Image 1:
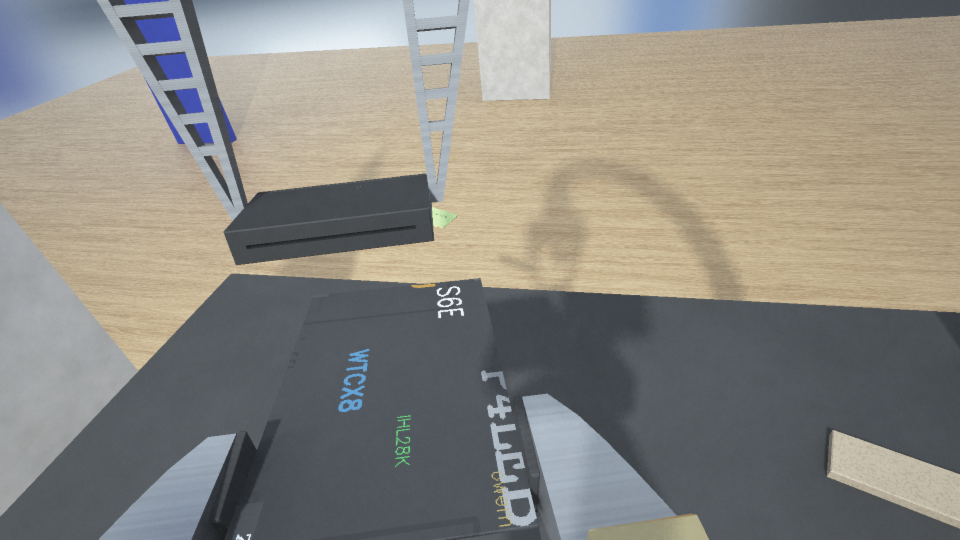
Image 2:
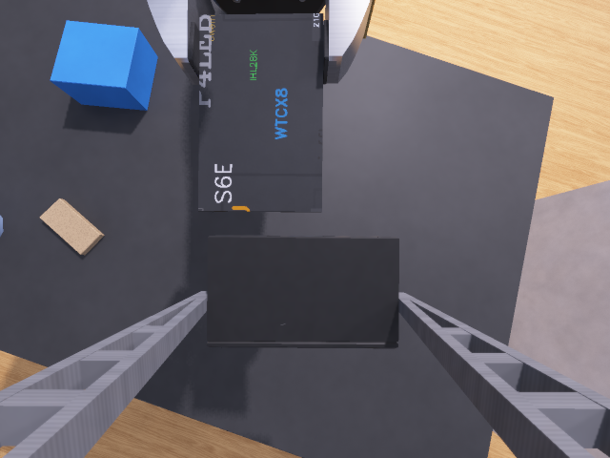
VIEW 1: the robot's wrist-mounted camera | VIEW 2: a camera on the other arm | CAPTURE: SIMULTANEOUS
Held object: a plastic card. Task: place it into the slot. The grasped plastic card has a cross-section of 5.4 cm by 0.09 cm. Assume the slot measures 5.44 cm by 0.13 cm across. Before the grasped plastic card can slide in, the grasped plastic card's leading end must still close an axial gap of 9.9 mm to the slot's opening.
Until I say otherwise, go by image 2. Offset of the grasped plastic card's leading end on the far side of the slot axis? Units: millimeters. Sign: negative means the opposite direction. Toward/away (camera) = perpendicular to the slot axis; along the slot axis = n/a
18.1

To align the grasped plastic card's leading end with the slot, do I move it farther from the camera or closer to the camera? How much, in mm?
18.1 mm closer

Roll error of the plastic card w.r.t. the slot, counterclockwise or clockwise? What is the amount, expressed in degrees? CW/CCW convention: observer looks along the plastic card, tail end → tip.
2° clockwise

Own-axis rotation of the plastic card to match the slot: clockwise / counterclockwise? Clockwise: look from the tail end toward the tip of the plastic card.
counterclockwise
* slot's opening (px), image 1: (332, 237)
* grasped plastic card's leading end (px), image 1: (398, 287)
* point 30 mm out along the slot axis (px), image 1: (314, 283)
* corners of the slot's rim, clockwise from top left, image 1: (249, 245), (412, 225), (412, 229), (250, 248)
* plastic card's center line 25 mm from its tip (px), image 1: (395, 333)
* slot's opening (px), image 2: (303, 236)
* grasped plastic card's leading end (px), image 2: (259, 211)
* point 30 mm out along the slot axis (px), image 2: (304, 154)
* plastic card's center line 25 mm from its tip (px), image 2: (260, 154)
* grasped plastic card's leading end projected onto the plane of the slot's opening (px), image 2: (259, 234)
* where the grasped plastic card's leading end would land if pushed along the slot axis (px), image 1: (399, 272)
